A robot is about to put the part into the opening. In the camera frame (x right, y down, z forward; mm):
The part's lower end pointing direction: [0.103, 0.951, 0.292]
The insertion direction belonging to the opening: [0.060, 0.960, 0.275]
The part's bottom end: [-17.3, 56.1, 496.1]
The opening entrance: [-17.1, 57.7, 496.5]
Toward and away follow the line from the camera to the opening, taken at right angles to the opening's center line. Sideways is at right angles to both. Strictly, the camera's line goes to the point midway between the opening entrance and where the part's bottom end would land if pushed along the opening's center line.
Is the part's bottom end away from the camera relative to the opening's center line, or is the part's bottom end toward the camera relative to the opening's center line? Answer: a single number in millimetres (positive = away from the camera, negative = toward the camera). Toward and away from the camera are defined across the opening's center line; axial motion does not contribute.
0.1
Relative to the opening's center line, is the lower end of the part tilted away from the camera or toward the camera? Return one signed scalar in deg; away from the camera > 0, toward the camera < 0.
1
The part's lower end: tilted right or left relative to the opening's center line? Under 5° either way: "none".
none
